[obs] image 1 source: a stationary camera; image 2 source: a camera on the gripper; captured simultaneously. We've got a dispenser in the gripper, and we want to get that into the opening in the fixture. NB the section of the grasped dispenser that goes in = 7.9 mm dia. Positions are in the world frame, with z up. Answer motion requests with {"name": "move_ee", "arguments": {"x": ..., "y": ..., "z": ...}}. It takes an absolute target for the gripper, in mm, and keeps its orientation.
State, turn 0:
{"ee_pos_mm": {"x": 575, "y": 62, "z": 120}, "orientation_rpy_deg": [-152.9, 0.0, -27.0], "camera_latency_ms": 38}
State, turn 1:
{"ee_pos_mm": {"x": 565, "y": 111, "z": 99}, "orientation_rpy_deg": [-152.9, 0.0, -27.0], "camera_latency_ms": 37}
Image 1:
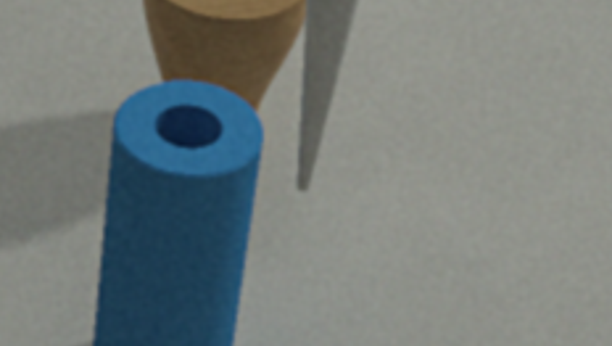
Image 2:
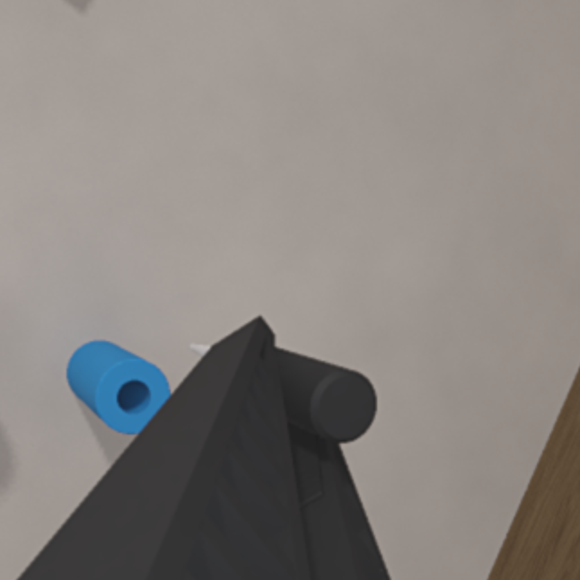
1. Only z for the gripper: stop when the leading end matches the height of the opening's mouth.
{"name": "move_ee", "arguments": {"x": 565, "y": 111, "z": 97}}
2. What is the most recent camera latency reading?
37 ms
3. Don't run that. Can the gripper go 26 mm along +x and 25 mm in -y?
{"name": "move_ee", "arguments": {"x": 591, "y": 86, "z": 99}}
